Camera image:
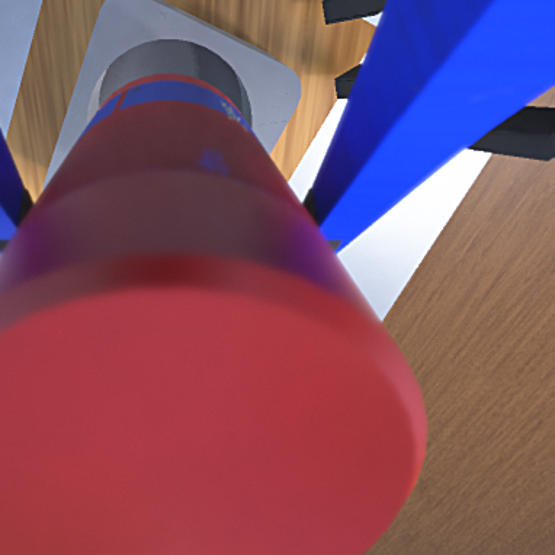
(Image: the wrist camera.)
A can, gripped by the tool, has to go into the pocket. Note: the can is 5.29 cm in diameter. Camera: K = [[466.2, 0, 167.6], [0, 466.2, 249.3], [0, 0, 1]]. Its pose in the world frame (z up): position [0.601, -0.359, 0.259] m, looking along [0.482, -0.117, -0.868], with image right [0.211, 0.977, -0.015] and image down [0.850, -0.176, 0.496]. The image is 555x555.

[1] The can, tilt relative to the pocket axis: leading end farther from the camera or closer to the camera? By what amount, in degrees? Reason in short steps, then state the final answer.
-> Leading end at (168, 160)
50 mm back along its center line: (168, 226)
If it were straight, that would be at (164, 234)
The difference has a component of 7.3 px closer to the camera
At about 3.98 px/mm, that's 7.3 / 3.98 = 1.8 mm
Its rear end leans asin(1.8 / 50) = 2° that way, so its leading end points farther from the camera
=> Farther, 2 degrees

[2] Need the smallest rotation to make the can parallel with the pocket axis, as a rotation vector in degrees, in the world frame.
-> [1, 2, 0]

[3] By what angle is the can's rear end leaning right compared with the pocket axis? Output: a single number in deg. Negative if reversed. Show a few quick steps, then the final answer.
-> Leading end at (168, 160)
50 mm back along its center line: (168, 226)
If it were straight, that would be at (164, 234)
The difference has a component of 3.0 px right
At about 4.47 px/mm, that's 3.0 / 4.47 = 0.7 mm
Its rear end leans asin(0.7 / 50) = 1° that way, so its leading end points left
=> 1

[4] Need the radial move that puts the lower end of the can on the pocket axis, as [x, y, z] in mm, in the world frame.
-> [-1.2, 0.3, 0.0]
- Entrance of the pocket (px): (169, 128)
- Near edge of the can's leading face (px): (171, 79)
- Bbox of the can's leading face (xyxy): [91, 79, 244, 230]
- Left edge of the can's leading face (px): (91, 157)
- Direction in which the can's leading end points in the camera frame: [0.00, -0.46, 0.89]
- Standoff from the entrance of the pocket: 32.8 mm
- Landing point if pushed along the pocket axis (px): (169, 132)
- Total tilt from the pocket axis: 2 degrees
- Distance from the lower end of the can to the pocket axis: 1.2 mm
